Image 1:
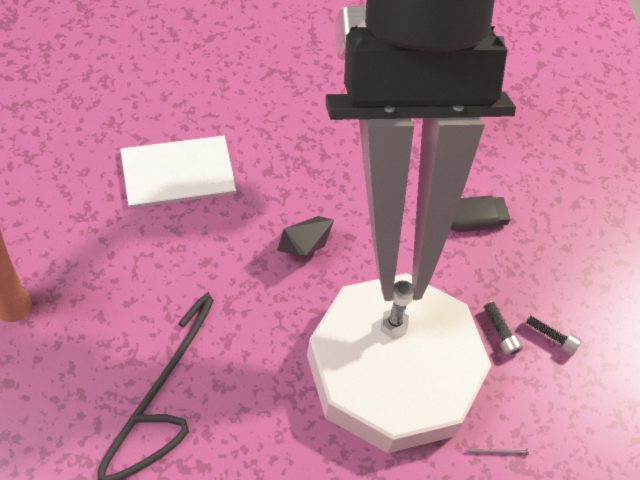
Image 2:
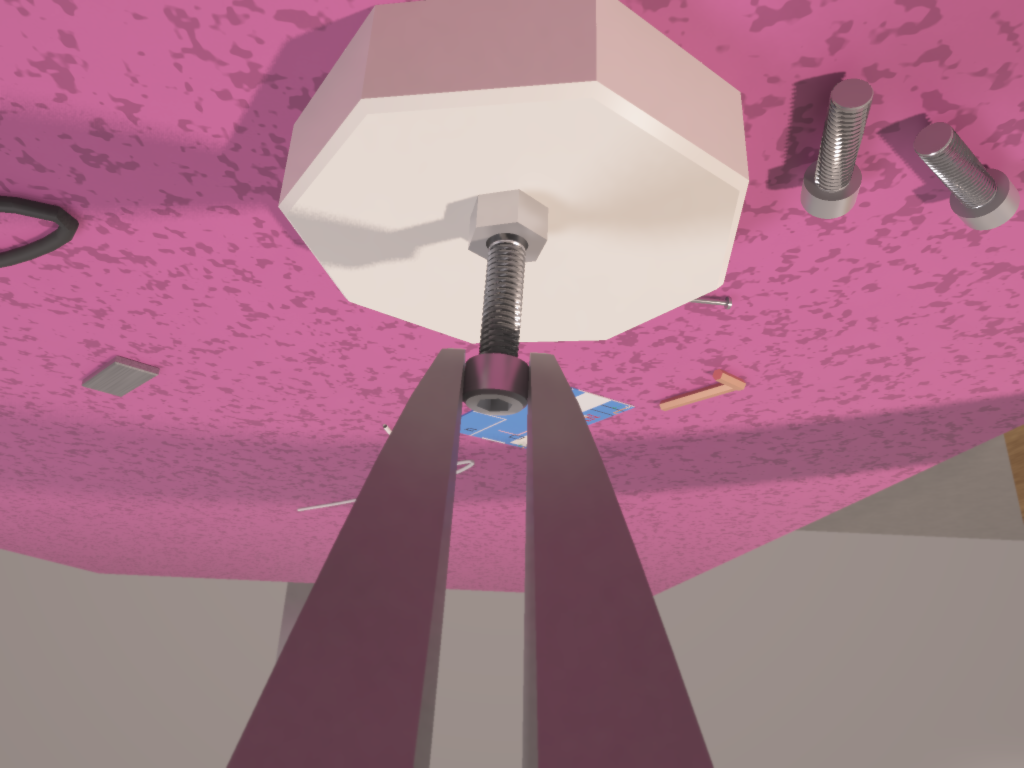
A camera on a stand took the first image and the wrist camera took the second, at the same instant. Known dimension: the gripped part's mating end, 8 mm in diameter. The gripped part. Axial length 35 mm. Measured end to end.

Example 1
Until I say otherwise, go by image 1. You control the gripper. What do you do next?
It's lined up and straight, so push it straight in.
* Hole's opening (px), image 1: (395, 320)
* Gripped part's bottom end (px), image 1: (396, 319)
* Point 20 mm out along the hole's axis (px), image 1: (401, 304)
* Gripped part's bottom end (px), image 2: (507, 249)
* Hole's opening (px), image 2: (507, 244)
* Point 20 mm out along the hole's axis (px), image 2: (502, 331)
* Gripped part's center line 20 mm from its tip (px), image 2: (500, 335)
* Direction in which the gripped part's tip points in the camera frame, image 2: [0.07, -0.92, 0.39]
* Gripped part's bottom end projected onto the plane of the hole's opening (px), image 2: (507, 244)
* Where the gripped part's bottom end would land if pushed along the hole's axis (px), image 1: (395, 320)
